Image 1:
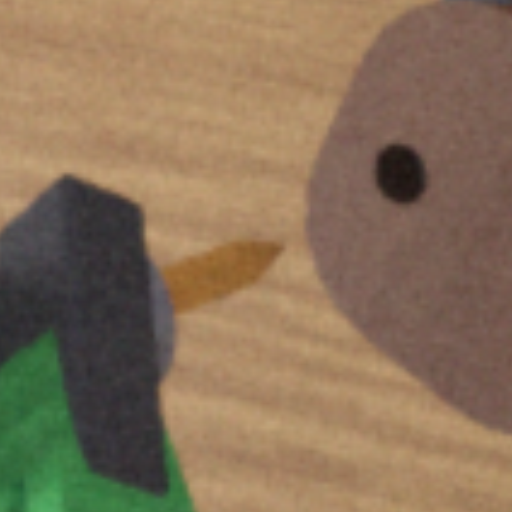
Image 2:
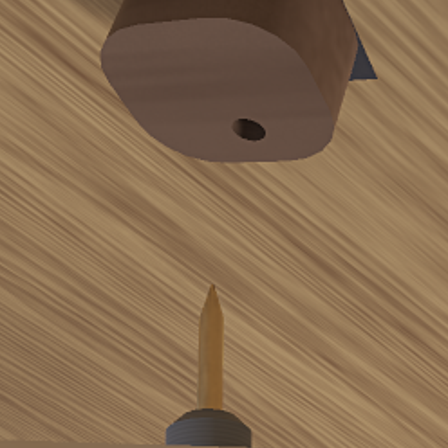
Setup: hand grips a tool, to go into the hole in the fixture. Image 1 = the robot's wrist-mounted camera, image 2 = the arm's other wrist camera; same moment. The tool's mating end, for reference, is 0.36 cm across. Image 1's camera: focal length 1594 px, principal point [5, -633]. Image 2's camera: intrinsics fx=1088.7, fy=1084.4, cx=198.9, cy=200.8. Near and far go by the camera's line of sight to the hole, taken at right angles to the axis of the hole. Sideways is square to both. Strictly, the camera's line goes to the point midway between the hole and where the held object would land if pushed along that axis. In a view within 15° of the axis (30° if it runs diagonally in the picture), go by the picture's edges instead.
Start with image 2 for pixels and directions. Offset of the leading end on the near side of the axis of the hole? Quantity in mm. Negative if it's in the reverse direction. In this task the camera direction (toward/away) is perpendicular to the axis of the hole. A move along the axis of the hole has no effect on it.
3.6

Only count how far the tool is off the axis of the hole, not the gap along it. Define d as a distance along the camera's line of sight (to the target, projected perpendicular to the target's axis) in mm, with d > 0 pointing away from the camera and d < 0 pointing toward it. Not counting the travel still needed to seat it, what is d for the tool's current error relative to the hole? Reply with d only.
-3.6

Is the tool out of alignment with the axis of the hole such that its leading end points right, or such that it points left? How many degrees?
15 deg left

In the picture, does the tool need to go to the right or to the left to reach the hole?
It needs to go to the left.

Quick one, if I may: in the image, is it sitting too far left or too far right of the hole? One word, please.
right
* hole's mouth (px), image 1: [400, 173]
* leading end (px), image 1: [282, 246]
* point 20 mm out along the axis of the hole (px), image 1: [329, 185]
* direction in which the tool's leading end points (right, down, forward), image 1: [0.70, 0.16, 0.70]
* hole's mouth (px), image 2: [248, 129]
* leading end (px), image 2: [212, 285]
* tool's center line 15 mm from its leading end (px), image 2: [210, 382]
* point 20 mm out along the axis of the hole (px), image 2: [213, 232]
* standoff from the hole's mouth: 30.4 mm
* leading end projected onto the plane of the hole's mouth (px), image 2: [266, 122]
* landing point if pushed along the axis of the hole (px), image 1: [397, 220]

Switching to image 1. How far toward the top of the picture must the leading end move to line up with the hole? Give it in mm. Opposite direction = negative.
4.0

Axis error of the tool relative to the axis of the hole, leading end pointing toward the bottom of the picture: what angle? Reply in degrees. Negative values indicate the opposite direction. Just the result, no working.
-5

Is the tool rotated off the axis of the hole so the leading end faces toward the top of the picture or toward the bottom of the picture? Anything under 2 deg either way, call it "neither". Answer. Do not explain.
up
